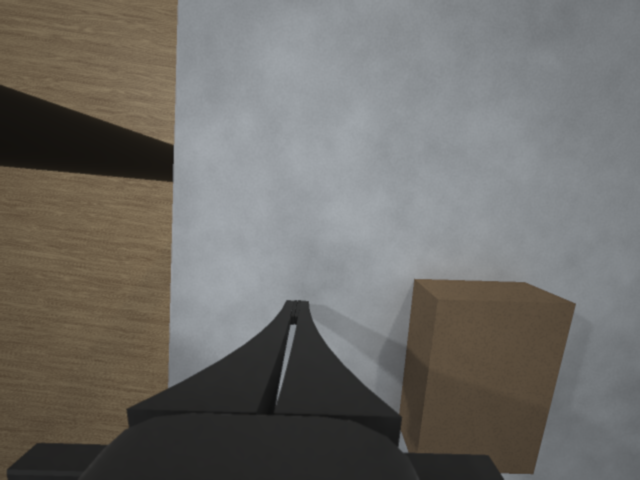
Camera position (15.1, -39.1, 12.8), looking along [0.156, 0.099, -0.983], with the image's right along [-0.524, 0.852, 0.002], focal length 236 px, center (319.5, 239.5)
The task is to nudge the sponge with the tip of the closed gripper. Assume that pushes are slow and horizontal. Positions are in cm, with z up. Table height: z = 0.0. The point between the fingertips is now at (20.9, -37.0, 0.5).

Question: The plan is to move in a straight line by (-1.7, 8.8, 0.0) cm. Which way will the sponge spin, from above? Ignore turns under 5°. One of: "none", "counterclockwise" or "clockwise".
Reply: none
